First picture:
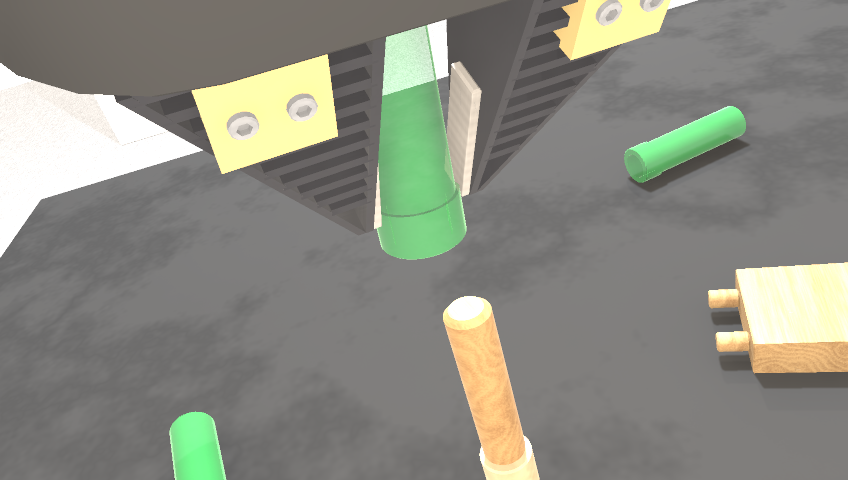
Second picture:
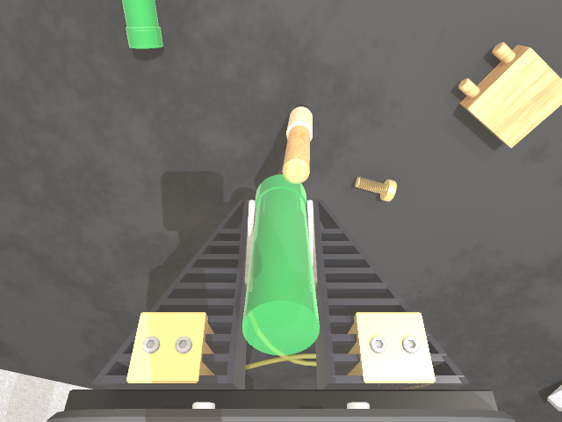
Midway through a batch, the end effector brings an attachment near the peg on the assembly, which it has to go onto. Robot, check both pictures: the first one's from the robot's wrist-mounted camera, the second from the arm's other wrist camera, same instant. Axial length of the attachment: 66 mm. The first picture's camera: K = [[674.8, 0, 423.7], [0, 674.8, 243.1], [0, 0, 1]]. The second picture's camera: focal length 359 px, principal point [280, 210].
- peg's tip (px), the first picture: [465, 308]
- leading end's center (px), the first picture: [423, 235]
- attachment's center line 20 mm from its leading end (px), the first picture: [406, 154]
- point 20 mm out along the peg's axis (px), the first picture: [447, 241]
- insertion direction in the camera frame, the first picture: [0.24, 0.81, 0.54]
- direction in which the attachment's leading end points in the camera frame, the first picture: [0.18, 0.84, 0.51]
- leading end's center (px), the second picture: [280, 197]
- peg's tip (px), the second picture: [295, 173]
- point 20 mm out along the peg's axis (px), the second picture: [293, 193]
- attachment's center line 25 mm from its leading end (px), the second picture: [280, 232]
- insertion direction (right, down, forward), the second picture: [0.07, -0.50, 0.86]
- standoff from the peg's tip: 24 mm
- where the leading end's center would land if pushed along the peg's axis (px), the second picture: [284, 172]
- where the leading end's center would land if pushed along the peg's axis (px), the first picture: [447, 316]

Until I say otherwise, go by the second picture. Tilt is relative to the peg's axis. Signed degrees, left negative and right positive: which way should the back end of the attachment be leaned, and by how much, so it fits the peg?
-4°
